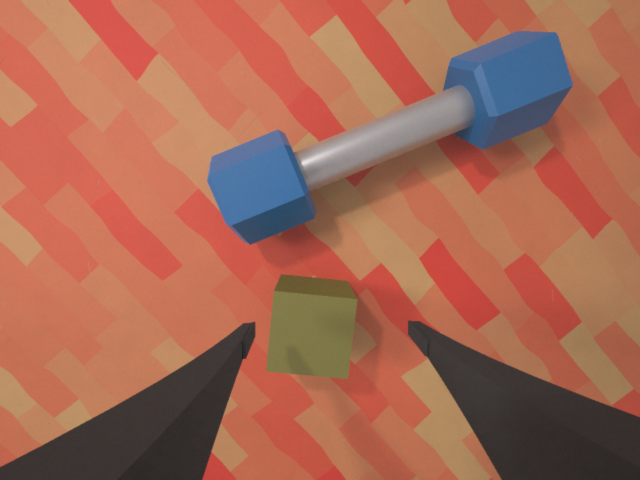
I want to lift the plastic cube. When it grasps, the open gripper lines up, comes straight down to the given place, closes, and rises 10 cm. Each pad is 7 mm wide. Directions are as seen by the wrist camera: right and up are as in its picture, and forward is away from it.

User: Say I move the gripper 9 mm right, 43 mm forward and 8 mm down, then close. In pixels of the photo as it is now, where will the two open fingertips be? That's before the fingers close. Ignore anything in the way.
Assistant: [286, 322] and [403, 321]

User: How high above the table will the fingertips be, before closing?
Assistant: 34 mm

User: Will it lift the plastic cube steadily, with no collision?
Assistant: No

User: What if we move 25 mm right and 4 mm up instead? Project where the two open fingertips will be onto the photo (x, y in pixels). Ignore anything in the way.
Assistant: [313, 318] and [464, 317]

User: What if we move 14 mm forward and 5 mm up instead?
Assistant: [261, 311] and [400, 310]
